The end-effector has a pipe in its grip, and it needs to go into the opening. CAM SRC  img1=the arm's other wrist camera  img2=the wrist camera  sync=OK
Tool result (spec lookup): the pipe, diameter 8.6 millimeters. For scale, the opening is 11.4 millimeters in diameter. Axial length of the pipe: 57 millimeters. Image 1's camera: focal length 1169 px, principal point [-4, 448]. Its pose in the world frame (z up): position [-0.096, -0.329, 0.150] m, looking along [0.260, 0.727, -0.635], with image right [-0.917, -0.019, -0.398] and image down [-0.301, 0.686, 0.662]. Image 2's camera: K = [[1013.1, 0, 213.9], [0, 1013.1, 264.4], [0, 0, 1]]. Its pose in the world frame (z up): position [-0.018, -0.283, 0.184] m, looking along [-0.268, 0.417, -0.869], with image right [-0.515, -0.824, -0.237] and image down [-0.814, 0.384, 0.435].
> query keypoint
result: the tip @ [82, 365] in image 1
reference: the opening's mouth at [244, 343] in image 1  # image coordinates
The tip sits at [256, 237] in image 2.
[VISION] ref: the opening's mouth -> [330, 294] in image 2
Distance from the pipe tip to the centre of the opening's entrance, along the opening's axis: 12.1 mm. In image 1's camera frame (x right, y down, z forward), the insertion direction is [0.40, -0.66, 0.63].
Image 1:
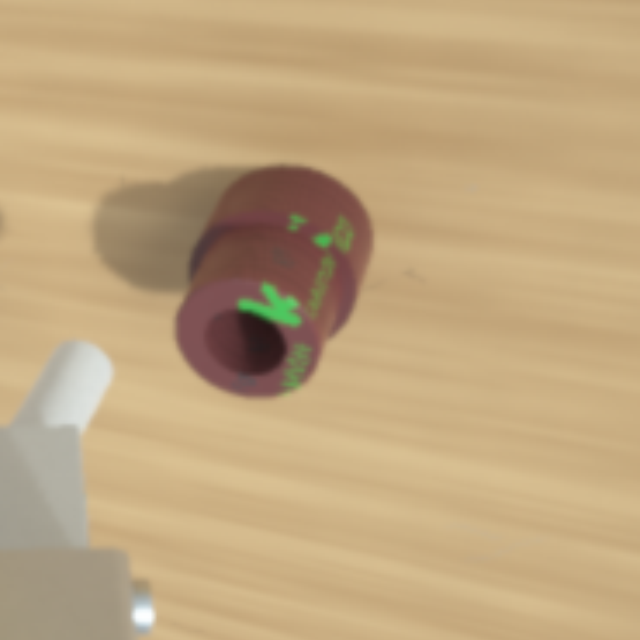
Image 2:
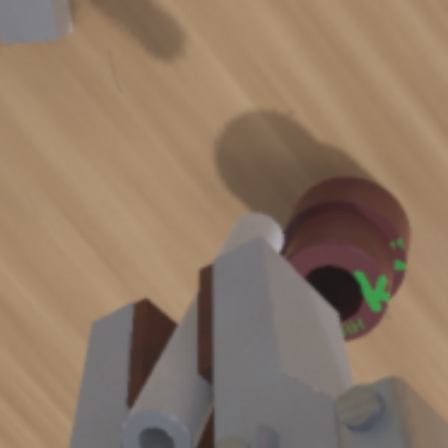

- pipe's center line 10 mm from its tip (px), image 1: [54, 413]
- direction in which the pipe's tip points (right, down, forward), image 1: [0.40, -0.66, 0.63]
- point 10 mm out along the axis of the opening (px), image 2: [322, 321]
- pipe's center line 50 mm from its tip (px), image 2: [172, 409]
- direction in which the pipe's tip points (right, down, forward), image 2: [0.24, -0.44, 0.87]
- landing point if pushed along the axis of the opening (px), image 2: [270, 208]
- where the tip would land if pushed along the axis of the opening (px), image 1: [112, 312]

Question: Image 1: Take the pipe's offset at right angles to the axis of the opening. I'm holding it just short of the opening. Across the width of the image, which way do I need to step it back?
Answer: To the right.

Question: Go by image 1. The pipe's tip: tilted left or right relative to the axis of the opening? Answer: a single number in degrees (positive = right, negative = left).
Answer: 0

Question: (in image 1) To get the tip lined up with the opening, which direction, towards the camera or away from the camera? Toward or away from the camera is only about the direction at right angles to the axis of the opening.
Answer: towards

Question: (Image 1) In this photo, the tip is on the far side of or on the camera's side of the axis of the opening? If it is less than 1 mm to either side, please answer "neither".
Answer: far side
